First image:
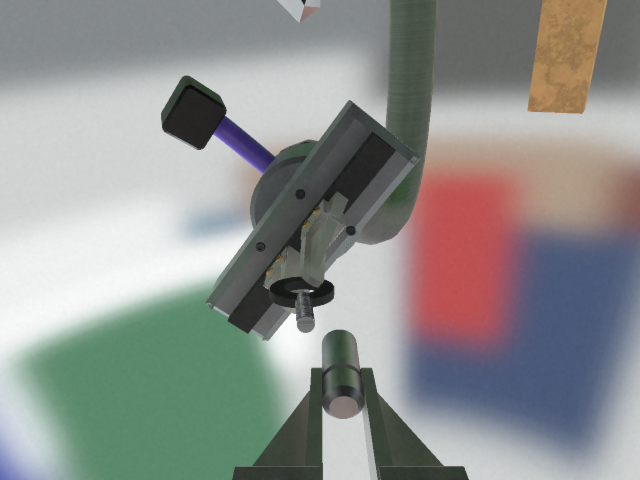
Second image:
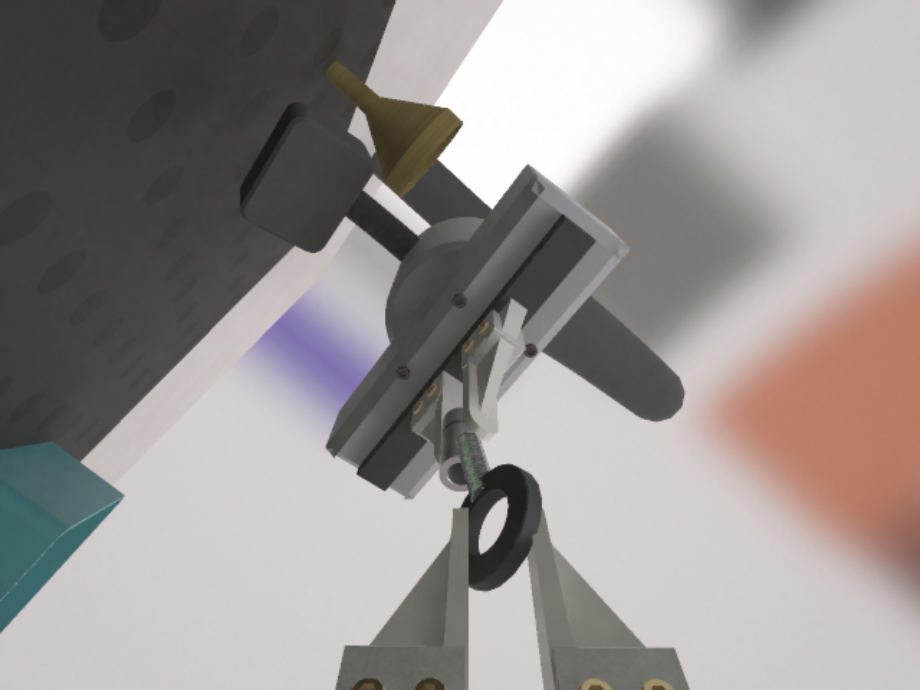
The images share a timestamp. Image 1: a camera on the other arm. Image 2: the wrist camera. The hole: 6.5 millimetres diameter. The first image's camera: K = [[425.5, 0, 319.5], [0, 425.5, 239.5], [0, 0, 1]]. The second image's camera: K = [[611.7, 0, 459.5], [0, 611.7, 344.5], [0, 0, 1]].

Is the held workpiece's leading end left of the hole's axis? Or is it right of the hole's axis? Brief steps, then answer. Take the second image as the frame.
Leading end at (468, 441), hole at (460, 474)
Gap along the axis ≈ 2.8 mm
Pushed straight in, it lands at (468, 435)
Its miss has a component of 7.6 px right
Scale that way ≈ 4.06 px/mm
Offset = 7.6 / 4.06 = 1.9 mm
Answer: Right
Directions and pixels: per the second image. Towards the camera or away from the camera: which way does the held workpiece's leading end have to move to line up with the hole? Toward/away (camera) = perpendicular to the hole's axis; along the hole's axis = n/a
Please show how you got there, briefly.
The second image: leading end at (468, 441), hole at (460, 474)
The first image: leading end at (305, 324), hole at (339, 344)
Let g be the gap along the axis, d the offset away from the second image's camera, and s the offset to the right in the second image
s ≈ 1.9 mm
In the second image it looks -7.6 mm out along the axis: 0.58 g + 0.82 d - 0.01 s = -7.6
In the first image it looks 6.4 mm out along the axis: 0.58 g - 0.53 d - 0.62 s = 6.4
Solving: g = 2.8 mm, d = -11.2 mm
Answer: Away
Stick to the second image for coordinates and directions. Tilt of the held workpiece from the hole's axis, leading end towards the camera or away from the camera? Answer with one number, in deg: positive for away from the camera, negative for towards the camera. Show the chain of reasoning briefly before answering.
Leading end at (468, 441)
30 mm back along its center line: (493, 526)
If it were straight, that would be at (468, 525)
The difference has a component of 2.0 px away from the camera
At about 4.14 px/mm, that's 2.0 / 4.14 = 0.5 mm
Its rear end leans asin(0.5 / 30) = 1° that way, so its leading end points towards the camera
Answer: -1
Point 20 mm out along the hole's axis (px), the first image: (336, 310)
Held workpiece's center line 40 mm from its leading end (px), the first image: (301, 281)
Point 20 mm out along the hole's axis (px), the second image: (459, 527)
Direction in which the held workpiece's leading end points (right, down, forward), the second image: [-0.15, -0.41, 0.90]
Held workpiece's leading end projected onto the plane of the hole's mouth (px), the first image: (305, 329)
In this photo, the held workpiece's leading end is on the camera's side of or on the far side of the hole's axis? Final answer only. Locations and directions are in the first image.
Camera's side
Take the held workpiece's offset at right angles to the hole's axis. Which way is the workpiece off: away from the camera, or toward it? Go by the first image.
toward
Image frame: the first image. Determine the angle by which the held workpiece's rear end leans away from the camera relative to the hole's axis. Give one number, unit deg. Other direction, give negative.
8
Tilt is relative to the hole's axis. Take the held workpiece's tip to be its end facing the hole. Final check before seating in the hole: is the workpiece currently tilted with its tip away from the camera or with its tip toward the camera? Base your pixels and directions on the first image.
It is tilted with its tip 8° toward the camera.
